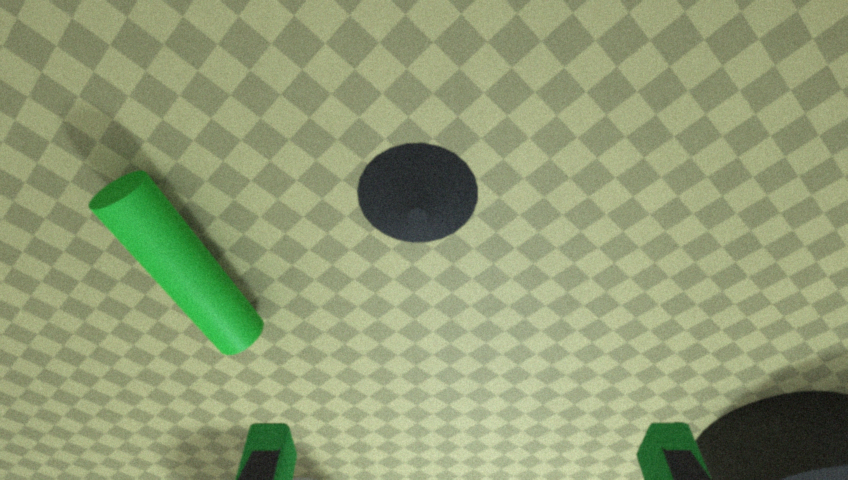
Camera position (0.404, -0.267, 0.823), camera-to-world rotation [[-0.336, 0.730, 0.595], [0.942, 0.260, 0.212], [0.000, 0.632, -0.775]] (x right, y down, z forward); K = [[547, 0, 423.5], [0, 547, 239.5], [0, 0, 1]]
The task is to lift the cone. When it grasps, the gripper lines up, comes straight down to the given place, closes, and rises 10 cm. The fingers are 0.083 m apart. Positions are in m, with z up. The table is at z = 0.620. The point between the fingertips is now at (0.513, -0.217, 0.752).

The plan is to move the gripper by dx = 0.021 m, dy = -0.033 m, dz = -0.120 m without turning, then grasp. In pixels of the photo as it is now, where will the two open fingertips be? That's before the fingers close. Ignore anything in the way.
(259, 189) and (457, 188)

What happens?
It slips out as the fingers close.

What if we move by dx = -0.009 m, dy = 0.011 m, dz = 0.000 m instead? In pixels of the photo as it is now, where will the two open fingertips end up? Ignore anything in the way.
(345, 428) and (701, 428)

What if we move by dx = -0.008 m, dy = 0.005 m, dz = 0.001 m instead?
(322, 430) and (682, 429)
